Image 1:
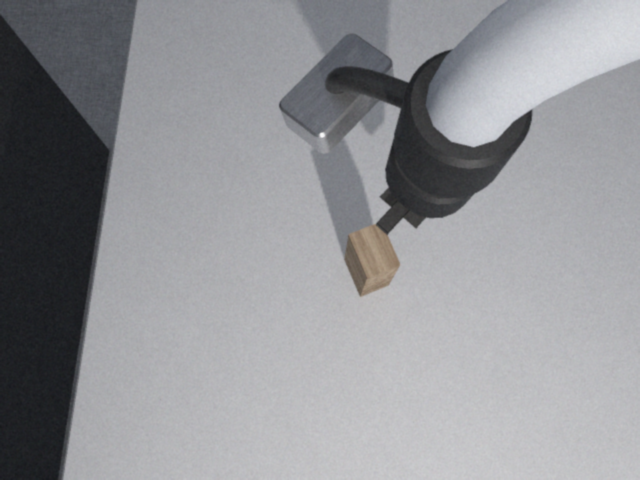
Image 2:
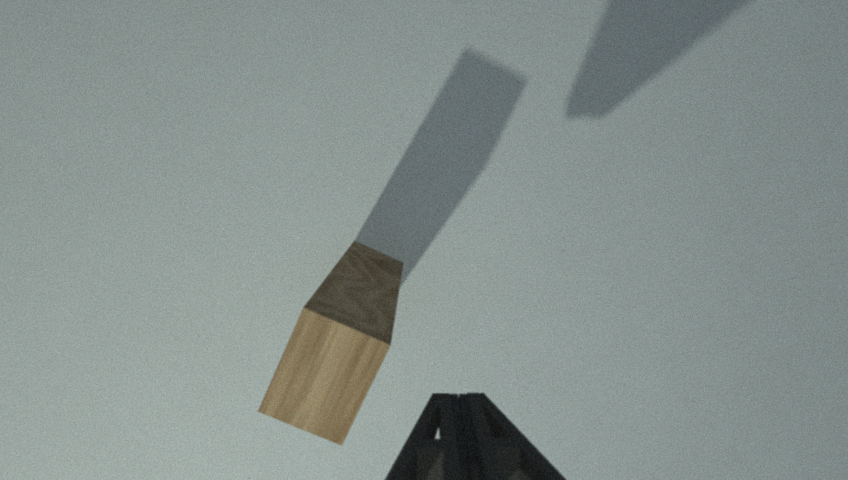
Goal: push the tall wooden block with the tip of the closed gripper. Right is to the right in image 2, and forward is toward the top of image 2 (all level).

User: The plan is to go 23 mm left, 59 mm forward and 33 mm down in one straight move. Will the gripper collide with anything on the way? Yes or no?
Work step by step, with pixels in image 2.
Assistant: Path of the gripper's tip: [458, 402] to [382, 185]
Height above the table: 100 mm to 68 mm
Nothing is in the way.
Answer: No
